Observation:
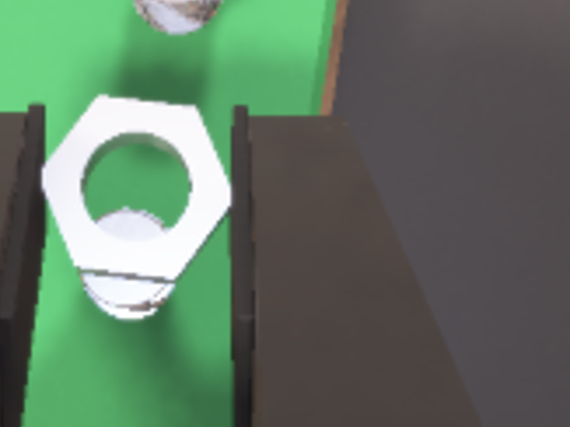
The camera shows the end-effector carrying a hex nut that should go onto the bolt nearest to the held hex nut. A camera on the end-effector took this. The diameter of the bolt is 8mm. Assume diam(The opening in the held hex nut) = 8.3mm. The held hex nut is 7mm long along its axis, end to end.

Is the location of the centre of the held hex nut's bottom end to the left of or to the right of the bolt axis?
Right
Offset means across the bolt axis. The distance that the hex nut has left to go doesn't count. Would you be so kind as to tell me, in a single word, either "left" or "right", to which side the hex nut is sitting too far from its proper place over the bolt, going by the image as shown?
right
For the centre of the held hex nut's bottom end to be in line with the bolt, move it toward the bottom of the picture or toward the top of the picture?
Down
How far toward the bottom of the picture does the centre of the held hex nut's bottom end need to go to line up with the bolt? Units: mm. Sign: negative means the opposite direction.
4.5
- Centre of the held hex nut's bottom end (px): [138, 197]
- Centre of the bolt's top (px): [125, 258]
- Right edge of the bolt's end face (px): [174, 258]
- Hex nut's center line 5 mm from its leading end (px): [136, 189]
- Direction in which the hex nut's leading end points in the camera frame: [-0.02, 0.24, 0.97]
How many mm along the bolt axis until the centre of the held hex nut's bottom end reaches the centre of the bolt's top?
Unclear from nearly end-on: probably 0 to 17 mm. A side view would help.
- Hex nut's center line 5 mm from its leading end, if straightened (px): [136, 189]
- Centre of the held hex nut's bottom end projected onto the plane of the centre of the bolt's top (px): [139, 200]
